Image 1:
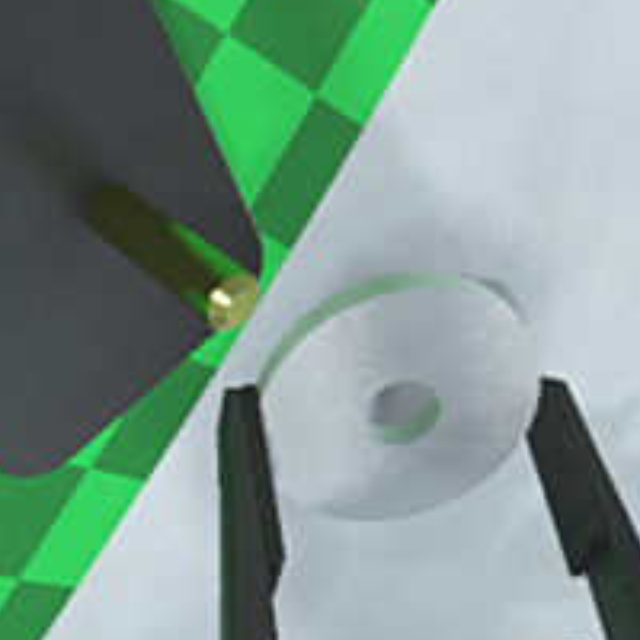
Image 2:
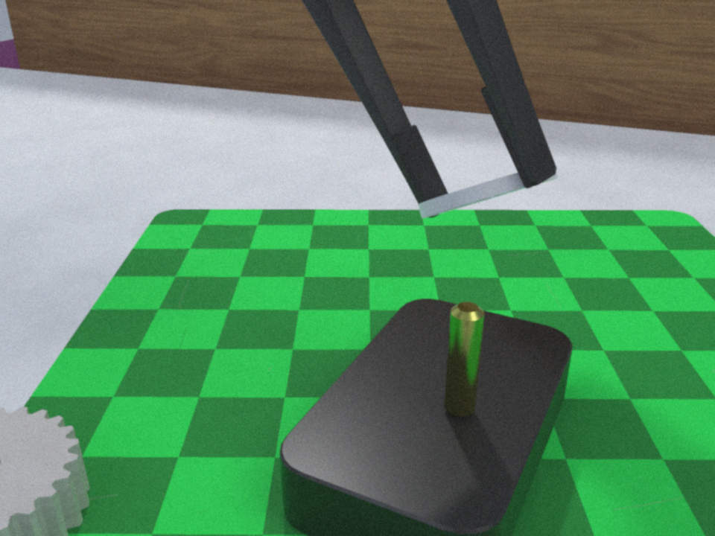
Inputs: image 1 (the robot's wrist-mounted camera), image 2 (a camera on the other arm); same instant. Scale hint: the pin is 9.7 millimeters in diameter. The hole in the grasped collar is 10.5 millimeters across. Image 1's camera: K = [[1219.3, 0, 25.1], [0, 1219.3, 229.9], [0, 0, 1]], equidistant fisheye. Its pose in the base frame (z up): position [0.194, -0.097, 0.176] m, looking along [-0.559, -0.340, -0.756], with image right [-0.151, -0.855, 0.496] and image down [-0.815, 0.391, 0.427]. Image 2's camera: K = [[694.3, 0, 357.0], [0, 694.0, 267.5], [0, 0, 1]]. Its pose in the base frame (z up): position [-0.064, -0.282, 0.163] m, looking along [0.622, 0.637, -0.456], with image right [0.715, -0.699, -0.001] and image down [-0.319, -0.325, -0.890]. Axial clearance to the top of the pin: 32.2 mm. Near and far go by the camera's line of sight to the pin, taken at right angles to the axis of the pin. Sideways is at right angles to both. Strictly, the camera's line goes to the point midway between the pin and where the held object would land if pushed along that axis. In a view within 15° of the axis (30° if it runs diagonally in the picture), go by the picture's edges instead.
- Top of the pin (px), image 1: (241, 308)
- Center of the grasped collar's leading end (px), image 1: (394, 394)
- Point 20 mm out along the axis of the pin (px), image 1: (329, 376)
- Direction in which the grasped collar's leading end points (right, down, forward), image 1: [0.00, -0.50, 0.87]
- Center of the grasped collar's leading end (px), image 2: (488, 198)
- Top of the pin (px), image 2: (467, 307)
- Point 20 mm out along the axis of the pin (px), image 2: (473, 244)
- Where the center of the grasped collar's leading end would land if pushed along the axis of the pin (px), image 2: (479, 301)
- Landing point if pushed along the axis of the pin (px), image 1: (242, 281)
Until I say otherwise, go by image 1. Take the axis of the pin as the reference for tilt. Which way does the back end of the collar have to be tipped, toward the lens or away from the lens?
Away from the lens
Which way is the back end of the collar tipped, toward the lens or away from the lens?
Toward the lens
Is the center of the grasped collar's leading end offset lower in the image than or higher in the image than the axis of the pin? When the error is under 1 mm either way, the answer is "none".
Higher
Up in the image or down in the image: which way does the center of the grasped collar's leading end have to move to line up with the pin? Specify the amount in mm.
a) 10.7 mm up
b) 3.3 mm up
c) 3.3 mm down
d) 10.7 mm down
c
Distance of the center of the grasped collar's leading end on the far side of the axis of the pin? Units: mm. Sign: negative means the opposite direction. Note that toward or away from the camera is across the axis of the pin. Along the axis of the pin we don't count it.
-3.5
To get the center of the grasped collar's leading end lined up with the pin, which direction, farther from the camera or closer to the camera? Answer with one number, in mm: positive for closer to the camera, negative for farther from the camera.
-3.5
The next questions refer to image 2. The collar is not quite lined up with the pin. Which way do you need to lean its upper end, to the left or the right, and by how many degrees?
To the right, 21°
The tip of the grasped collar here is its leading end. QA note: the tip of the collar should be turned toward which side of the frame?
Left
